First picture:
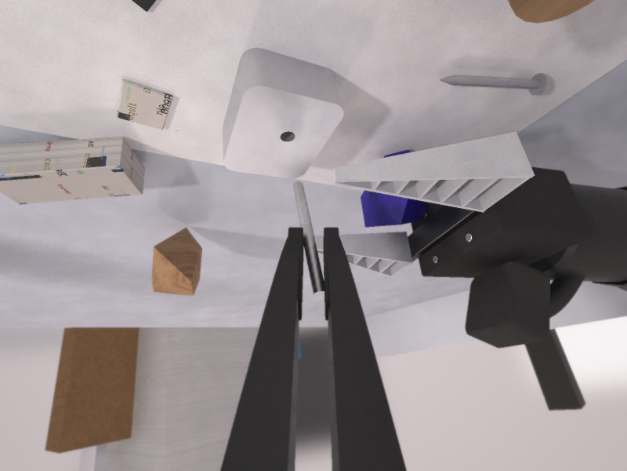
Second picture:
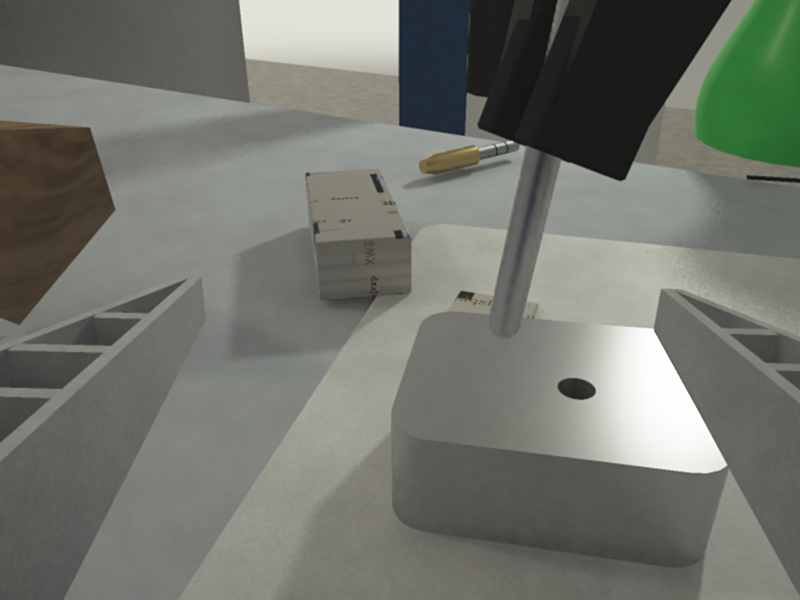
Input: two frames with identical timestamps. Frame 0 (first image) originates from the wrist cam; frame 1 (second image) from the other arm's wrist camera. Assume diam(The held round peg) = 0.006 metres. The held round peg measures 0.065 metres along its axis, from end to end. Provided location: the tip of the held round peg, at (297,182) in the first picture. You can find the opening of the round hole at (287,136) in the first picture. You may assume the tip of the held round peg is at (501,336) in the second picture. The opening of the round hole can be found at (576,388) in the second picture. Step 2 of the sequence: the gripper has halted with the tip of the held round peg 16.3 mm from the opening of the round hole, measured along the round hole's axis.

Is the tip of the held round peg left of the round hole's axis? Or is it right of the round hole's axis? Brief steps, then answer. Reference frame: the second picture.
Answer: Leading end at (501,336), round hole at (576,388)
Gap along the axis ≈ 16.3 mm
Pushed straight in, it lands at (495,407)
Its miss has a component of 78.4 px left
Scale that way ≈ 5.09 px/mm
Offset = 78.4 / 5.09 = 15.4 mm
Final answer: left

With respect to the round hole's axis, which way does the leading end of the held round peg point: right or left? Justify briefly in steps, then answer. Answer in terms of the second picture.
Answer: Leading end at (501,336)
30 mm back along its center line: (536,183)
If it were straight, that would be at (512,181)
The difference has a component of 23.7 px right
At about 6.13 px/mm, that's 23.7 / 6.13 = 3.9 mm
Its rear end leans asin(3.9 / 30) = 7° that way, so its leading end points left
Final answer: left

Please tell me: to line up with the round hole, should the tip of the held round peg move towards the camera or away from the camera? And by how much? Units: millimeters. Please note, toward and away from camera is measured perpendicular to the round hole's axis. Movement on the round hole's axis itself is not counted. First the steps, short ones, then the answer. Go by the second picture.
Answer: The second picture: leading end at (501,336), round hole at (576,388)
The first picture: leading end at (297,182), round hole at (287,136)
Let g be the gap along the axis, d the offset away from the second picture's camera, and s the offset to the right in the second picture
s ≈ -15.4 mm
In the second picture it looks 7.3 mm out along the axis: 0.83 g + 0.56 d + 0.04 s = 7.3
In the first picture it looks 2.0 mm across the axis (right is positive): -0.89 d + 0.46 s = 2.0
Solving: g = 16.4 mm, d = -10.2 mm
Final answer: away, 10.2 mm
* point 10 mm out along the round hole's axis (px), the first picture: (289,152)
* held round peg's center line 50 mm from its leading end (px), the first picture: (313,264)
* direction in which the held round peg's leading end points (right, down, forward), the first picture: [-0.18, -0.85, 0.49]
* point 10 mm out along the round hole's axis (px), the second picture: (582,347)
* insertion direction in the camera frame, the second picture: [0.00, 0.88, 0.48]
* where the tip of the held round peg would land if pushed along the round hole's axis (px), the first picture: (293,157)

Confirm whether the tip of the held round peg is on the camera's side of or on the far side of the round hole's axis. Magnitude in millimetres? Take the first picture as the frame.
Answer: far side, 18.3 mm

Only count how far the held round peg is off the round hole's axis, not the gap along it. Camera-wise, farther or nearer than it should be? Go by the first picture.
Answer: Farther
